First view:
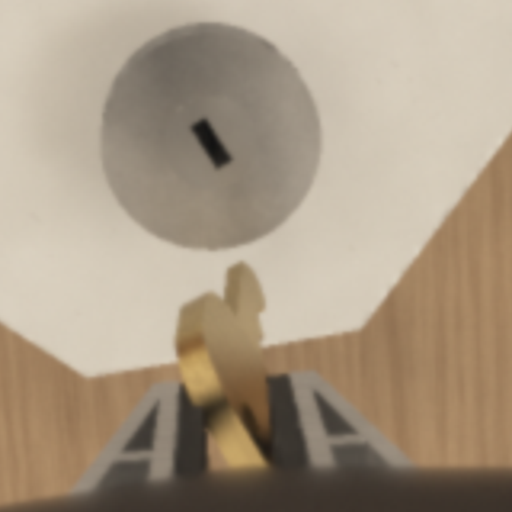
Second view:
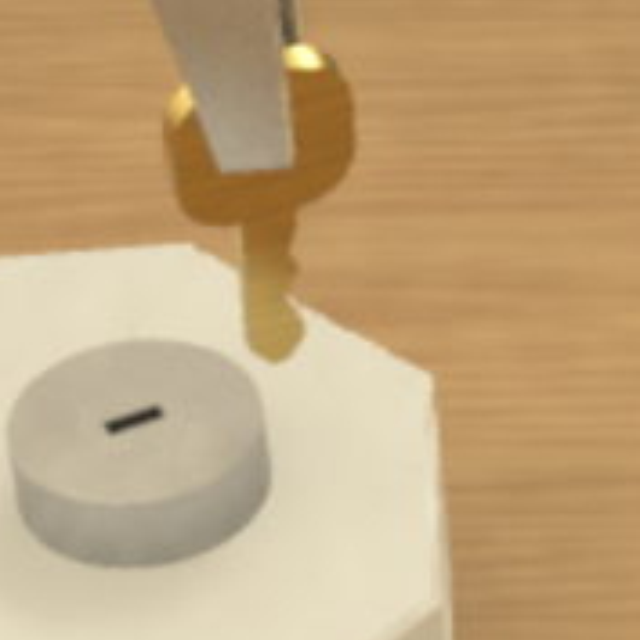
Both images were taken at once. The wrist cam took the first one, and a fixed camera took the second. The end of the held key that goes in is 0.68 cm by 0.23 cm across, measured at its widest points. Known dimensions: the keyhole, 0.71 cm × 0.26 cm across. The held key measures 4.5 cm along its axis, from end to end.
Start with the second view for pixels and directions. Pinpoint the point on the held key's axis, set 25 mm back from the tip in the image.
(264, 200)
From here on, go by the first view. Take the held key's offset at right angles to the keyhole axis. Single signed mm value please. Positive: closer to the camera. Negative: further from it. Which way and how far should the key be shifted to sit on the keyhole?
17.3
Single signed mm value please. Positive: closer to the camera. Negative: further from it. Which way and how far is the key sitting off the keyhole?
-17.3
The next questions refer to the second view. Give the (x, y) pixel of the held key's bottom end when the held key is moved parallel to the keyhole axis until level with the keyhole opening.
(282, 399)
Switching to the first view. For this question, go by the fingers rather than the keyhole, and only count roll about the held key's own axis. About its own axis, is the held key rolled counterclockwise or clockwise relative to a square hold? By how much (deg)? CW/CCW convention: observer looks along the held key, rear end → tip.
counterclockwise, 25 degrees
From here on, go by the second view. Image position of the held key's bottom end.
(276, 355)
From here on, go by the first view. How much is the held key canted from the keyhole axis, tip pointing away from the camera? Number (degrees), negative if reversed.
-2
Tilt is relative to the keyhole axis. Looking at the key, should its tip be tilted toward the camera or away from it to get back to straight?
away
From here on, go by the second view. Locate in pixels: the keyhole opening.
(134, 420)
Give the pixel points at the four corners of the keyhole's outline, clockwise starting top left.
(102, 423), (158, 404), (166, 416), (110, 436)
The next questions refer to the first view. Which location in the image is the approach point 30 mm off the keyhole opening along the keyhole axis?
(223, 200)
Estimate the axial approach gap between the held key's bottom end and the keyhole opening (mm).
6.7 mm
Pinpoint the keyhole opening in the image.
(211, 143)
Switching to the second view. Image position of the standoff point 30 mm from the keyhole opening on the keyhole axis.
(103, 217)
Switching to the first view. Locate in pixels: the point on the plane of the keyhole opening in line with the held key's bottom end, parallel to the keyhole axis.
(244, 262)
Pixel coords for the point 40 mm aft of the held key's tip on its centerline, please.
(236, 420)
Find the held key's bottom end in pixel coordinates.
(247, 277)
